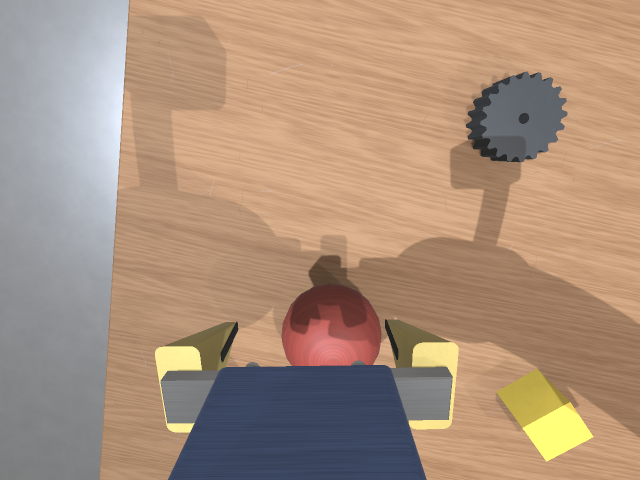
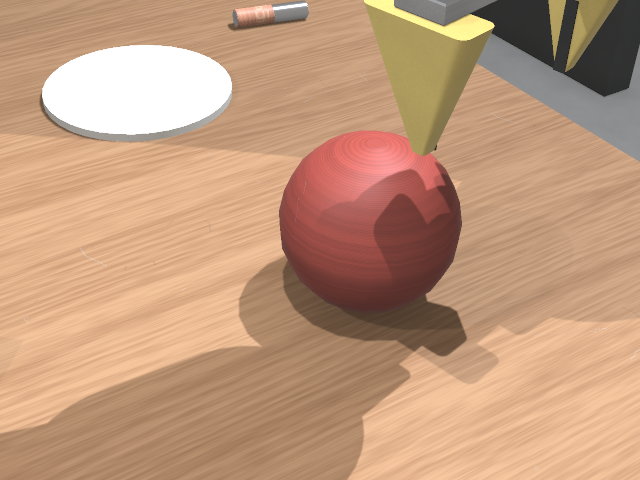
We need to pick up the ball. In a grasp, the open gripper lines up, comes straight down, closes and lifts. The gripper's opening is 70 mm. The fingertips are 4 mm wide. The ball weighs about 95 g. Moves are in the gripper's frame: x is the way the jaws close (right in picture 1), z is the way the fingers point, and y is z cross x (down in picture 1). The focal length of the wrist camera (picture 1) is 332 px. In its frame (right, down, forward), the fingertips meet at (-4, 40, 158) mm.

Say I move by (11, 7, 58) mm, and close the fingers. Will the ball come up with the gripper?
No.

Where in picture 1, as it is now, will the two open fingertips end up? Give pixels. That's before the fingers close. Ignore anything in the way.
(277, 289) and (385, 288)

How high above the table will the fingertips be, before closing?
36 mm

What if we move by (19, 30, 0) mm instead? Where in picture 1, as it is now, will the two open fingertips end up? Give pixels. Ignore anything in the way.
(280, 379) and (421, 377)

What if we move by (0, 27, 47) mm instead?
(259, 327) and (370, 325)
